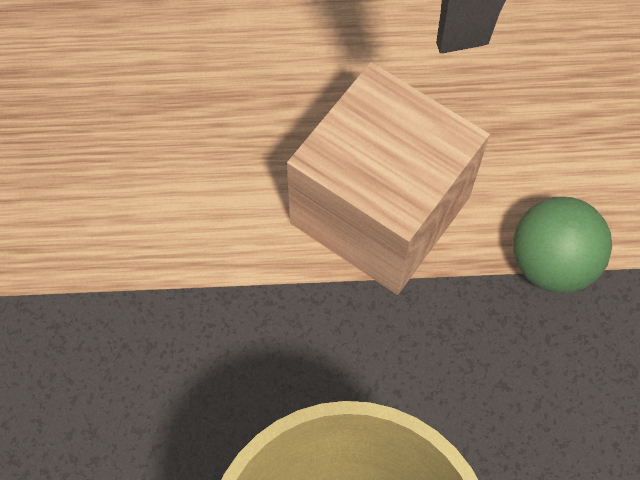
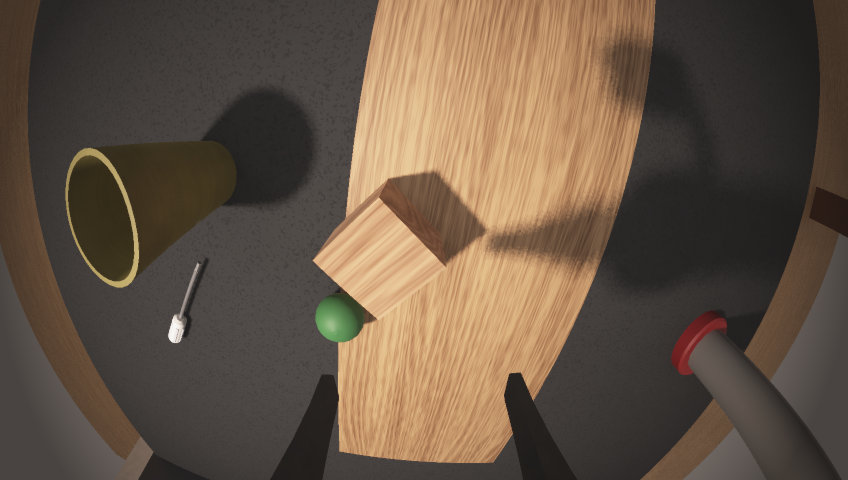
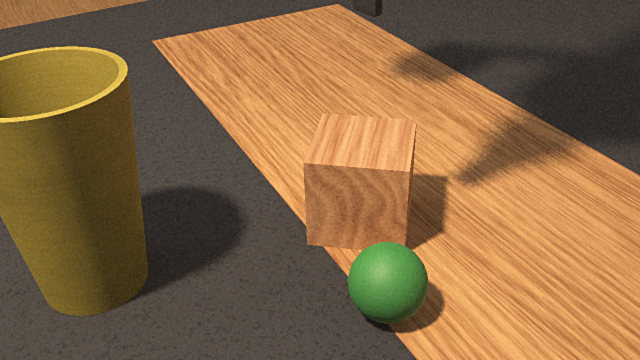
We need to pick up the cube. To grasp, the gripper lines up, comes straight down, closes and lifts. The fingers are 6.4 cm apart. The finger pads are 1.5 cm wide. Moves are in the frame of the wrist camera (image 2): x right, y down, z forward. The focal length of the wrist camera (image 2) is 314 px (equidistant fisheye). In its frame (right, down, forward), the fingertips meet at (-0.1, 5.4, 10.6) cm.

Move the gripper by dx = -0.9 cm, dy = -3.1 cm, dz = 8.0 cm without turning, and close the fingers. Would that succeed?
No
